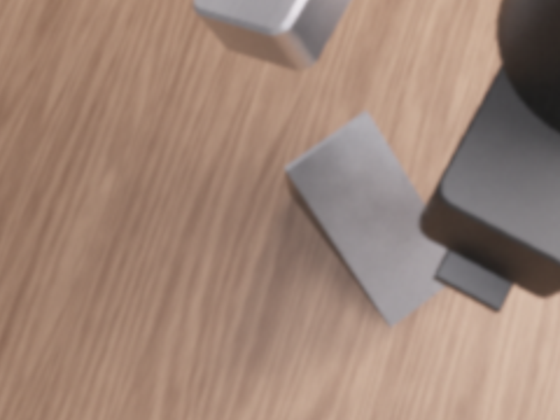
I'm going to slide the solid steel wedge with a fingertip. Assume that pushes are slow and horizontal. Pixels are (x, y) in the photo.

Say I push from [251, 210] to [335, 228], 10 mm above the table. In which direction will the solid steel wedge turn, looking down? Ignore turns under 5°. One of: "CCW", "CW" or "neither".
CCW
